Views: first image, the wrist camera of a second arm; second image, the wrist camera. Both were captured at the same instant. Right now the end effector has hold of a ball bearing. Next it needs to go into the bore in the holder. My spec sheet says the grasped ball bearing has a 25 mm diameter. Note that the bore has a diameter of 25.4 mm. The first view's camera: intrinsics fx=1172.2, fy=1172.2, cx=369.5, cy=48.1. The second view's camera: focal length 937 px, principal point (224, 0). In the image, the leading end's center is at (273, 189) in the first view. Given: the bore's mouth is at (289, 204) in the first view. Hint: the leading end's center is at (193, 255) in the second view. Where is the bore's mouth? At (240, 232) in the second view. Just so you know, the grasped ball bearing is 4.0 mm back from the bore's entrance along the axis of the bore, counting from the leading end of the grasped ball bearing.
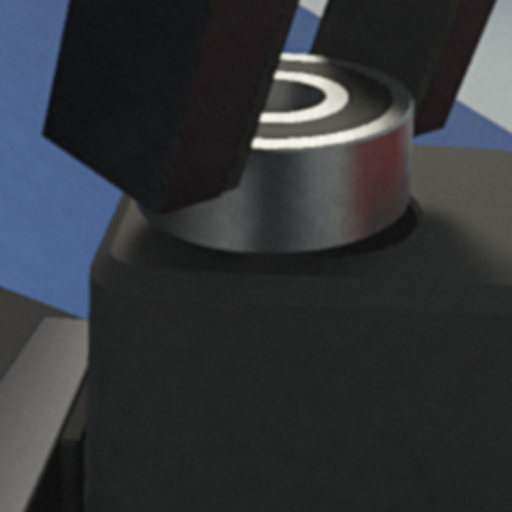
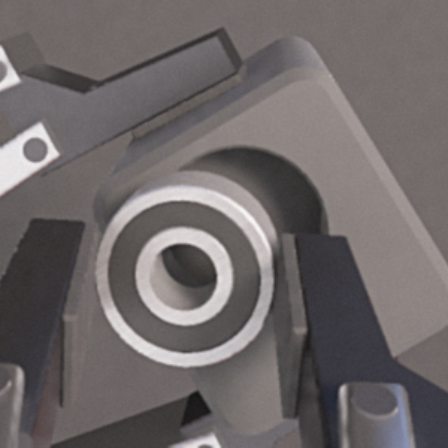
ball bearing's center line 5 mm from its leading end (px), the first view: (273, 138)
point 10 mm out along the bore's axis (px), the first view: (295, 106)
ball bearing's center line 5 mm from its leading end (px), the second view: (188, 267)
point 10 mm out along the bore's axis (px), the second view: (239, 253)
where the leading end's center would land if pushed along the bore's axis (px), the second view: (195, 247)
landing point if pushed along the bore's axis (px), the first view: (271, 230)
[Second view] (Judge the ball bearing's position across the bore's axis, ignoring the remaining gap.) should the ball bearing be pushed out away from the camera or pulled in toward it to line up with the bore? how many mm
pulled in toward the camera, 3 mm
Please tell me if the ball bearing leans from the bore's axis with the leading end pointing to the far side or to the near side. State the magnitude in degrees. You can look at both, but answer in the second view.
near side, 1°
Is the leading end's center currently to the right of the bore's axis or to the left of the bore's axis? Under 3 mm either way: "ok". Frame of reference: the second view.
left
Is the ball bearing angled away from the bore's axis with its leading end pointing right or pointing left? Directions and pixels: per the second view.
right
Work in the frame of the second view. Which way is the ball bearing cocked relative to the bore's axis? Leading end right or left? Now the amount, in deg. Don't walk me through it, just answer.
right, 5°
